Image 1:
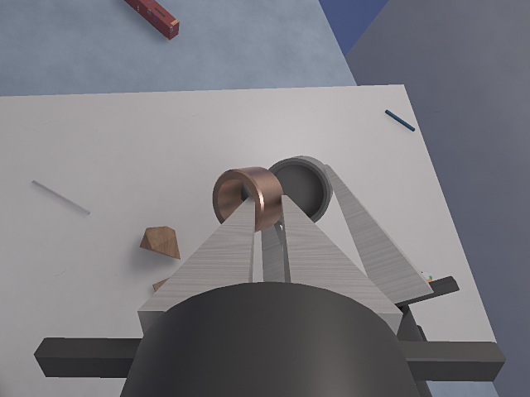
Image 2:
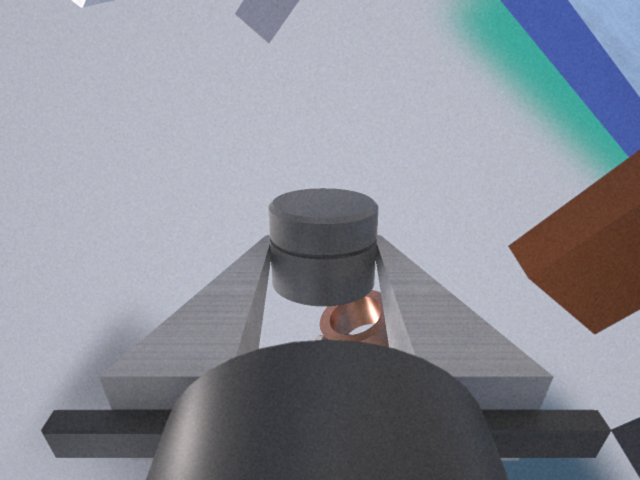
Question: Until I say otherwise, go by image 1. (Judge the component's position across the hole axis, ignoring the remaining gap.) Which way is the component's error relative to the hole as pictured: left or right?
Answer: Left
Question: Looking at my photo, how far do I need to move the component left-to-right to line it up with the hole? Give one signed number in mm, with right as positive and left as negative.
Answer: +15.9 mm
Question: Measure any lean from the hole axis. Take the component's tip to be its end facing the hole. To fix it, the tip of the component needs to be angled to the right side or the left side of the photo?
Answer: It needs to be angled to the left side.
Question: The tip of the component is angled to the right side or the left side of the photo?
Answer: It is angled to the right side.
